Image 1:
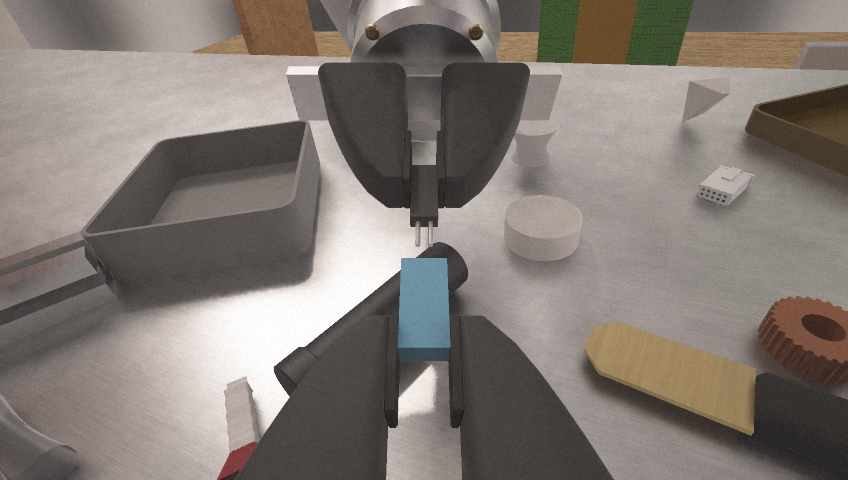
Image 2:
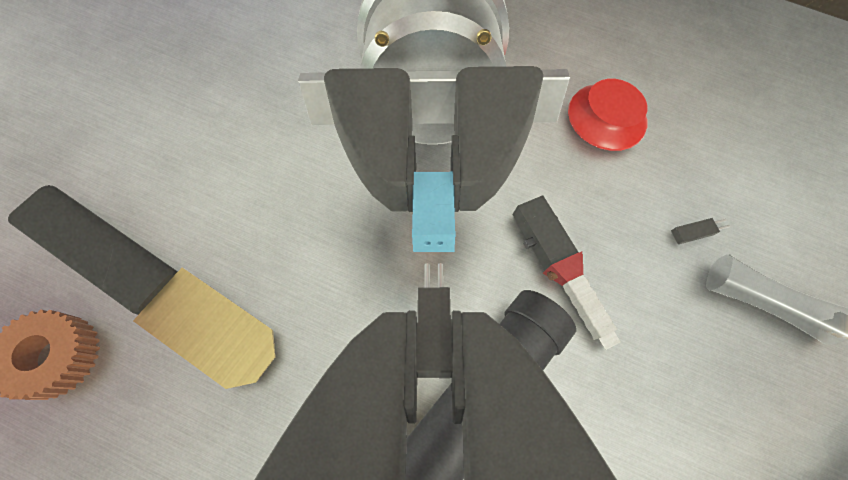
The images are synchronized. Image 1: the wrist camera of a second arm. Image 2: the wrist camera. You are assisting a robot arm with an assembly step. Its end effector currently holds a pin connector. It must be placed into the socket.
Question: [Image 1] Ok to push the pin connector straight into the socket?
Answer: Yes. It's lined up and straight, so push it straight in.
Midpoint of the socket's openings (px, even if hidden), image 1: [424, 266]
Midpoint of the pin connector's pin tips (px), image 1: [424, 245]
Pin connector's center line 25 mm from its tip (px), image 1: [424, 180]
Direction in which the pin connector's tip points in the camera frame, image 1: [0.00, 0.80, -0.60]
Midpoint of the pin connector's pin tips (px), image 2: [433, 264]
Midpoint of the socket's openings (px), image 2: [433, 243]
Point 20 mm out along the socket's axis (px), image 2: [434, 308]
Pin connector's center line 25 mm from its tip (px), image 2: [434, 355]
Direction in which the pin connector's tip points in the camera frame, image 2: [0.01, -0.81, 0.59]
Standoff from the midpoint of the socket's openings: 6.9 mm
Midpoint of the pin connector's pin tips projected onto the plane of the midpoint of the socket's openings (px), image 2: [433, 243]
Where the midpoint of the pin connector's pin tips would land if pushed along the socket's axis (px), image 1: [424, 266]
